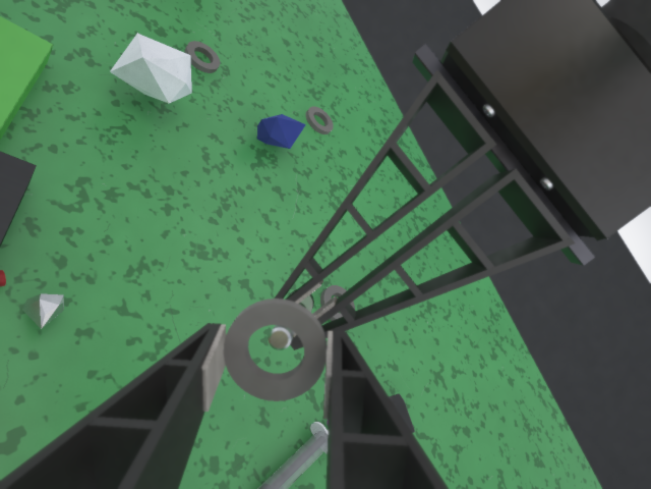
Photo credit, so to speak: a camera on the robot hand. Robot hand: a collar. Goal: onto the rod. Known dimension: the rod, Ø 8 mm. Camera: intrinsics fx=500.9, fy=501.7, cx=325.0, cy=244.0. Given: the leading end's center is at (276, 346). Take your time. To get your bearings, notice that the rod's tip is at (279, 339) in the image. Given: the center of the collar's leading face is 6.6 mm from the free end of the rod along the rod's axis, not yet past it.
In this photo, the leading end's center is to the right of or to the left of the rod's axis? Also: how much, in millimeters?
Left, 0.1 mm

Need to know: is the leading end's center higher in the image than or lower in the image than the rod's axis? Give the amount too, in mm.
Lower, 1.1 mm

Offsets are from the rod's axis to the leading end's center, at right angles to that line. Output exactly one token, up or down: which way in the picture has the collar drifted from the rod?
down

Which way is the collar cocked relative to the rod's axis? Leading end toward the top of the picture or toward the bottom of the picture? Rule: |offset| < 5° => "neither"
Up

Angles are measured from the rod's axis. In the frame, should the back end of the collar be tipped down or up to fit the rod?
up

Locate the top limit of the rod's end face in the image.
(279, 330)

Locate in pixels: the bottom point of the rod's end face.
(279, 348)

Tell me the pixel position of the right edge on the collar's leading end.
(326, 346)

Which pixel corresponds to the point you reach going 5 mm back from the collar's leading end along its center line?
(275, 352)

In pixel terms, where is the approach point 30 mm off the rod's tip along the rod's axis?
(267, 360)

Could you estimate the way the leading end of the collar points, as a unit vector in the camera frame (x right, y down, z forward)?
[0.02, -0.17, 0.98]

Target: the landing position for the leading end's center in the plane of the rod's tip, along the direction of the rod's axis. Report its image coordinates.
(279, 342)

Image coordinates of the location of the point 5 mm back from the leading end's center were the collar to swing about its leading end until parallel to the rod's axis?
(274, 350)
